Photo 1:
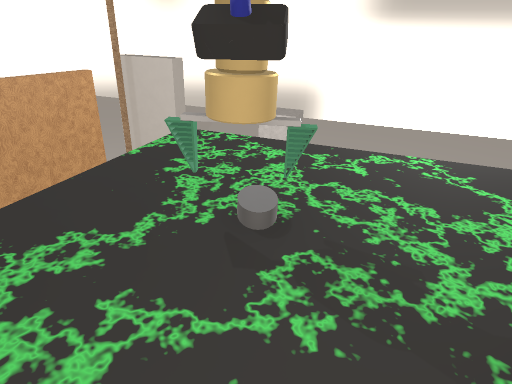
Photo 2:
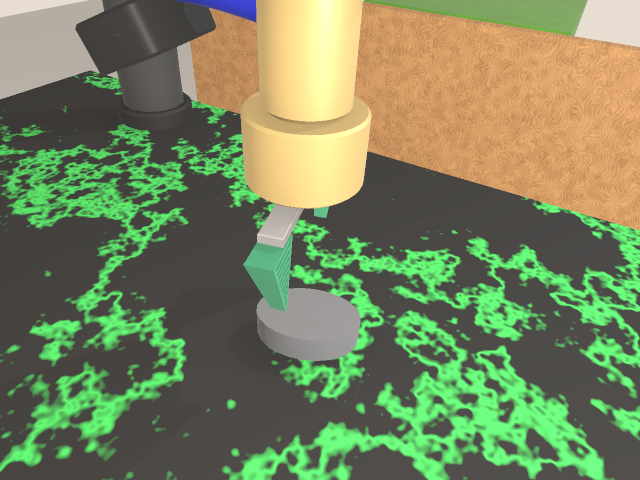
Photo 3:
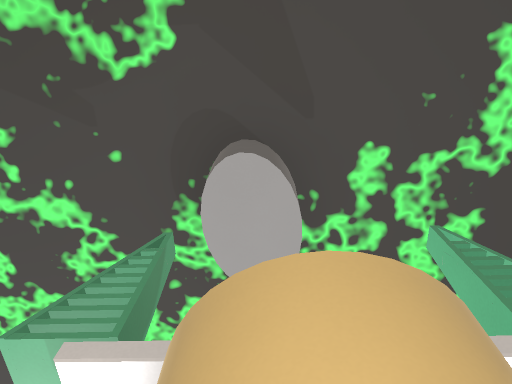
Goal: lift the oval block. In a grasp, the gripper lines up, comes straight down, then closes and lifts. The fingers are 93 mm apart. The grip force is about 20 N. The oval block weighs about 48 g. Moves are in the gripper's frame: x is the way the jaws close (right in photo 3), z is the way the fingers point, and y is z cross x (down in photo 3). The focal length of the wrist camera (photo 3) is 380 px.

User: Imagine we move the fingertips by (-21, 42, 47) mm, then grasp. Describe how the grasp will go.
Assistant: It slips out as the fingers close.

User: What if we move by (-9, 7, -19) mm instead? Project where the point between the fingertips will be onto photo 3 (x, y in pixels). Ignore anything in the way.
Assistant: (276, 286)

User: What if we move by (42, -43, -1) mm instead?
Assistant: (432, 121)

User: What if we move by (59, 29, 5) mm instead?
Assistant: (444, 292)

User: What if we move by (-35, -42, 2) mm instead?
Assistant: (193, 130)
